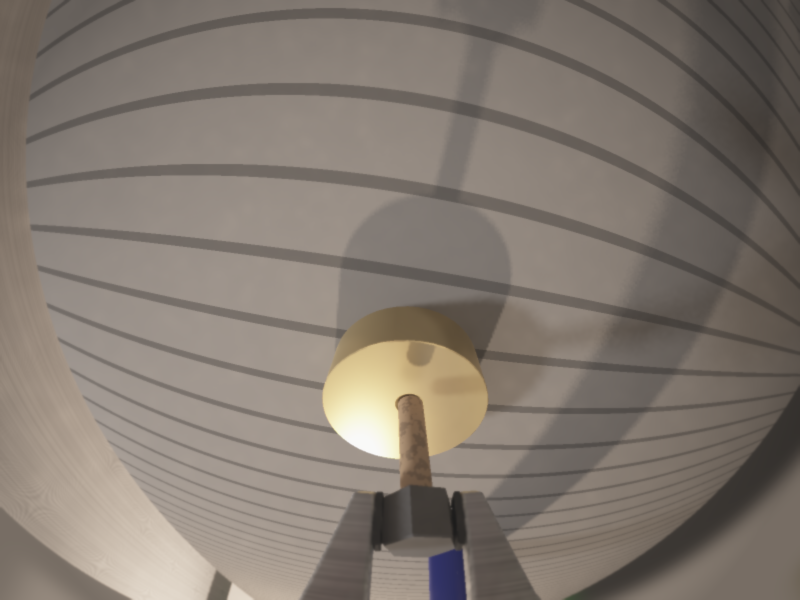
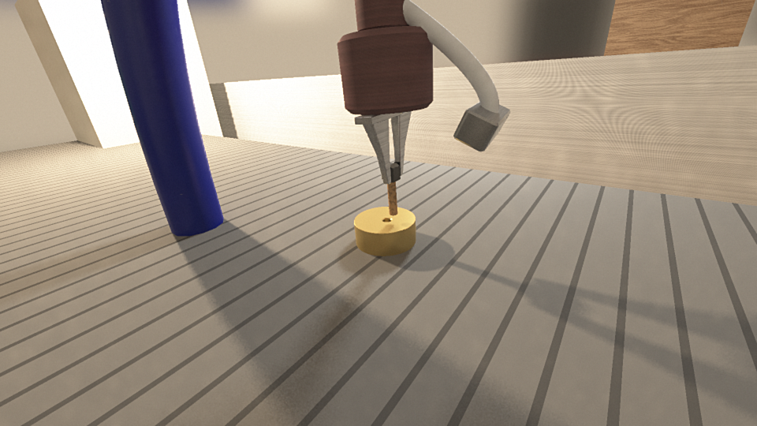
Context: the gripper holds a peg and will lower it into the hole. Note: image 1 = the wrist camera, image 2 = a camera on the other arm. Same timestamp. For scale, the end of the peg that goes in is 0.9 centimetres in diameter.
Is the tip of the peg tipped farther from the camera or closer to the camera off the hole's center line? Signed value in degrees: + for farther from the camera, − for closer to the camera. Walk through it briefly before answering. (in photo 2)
If it were straight, the peg would be seen about 65° from end-on
It's seen about 63° from end-on
Its back end leans 65 - 63 = 2° closer to the camera, so its tip points farther from the camera
Answer: 2
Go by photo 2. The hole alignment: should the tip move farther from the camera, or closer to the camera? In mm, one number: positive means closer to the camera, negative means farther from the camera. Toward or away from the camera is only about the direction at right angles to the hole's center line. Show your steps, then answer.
Photo 2: tip at [393, 213], hole at [387, 219]
Photo 1: tip at [410, 404], hole at [409, 404]
Let g be the gap along the axis, d the offset away from photo 2's camera, and s the offset to the right in photo 2
s ≈ 7.3 mm
In photo 2 it looks 6.2 mm out along the axis: 0.9 g + 0.44 d - 0.01 s = 6.2
In photo 1 it looks 0.4 mm across the axis (right is positive): -0.9 d - 0.44 s = 0.4
Solving: g = 8.9 mm, d = -4.0 mm
Answer: -4.0
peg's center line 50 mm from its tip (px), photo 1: [420, 537]
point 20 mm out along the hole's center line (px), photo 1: [409, 443]
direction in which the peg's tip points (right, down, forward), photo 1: [-0.02, -0.42, 0.91]
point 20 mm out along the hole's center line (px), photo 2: [386, 202]
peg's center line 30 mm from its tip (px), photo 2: [391, 187]
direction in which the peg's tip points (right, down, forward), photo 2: [0.08, 0.89, 0.45]
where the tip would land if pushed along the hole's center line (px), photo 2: [393, 221]
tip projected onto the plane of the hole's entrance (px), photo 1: [410, 388]
